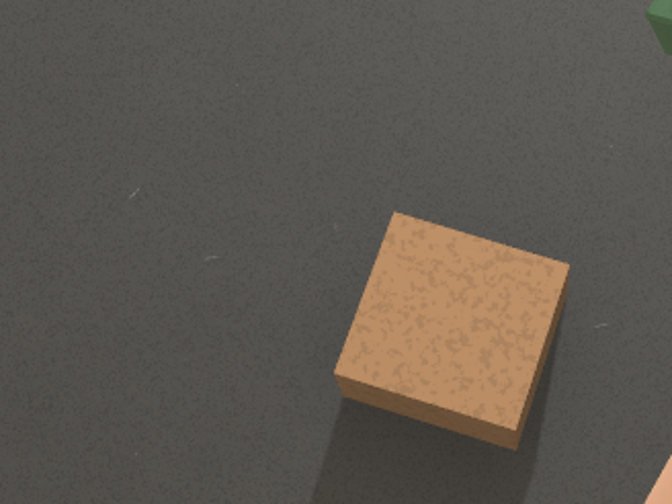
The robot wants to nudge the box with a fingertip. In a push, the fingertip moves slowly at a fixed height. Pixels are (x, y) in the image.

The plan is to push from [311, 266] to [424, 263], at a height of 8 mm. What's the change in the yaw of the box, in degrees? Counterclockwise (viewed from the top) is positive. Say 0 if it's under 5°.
-18
